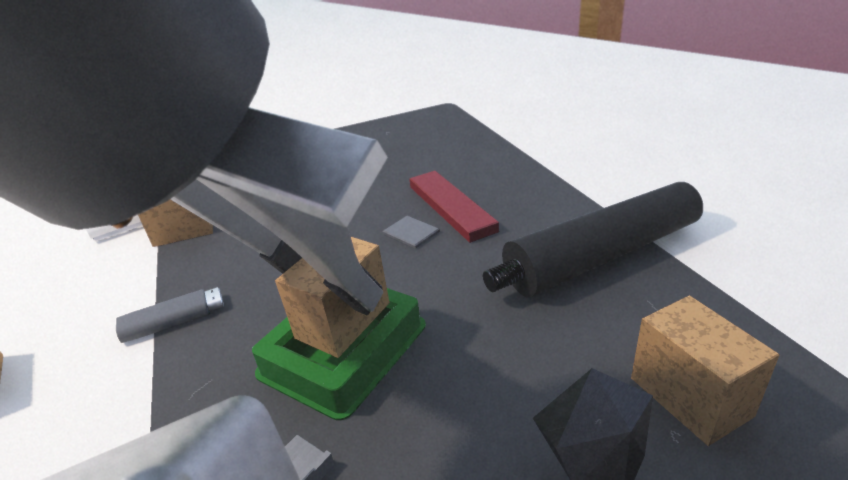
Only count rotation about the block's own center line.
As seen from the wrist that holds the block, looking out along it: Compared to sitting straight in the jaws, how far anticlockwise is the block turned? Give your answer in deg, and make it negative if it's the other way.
0

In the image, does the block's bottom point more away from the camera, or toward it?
away
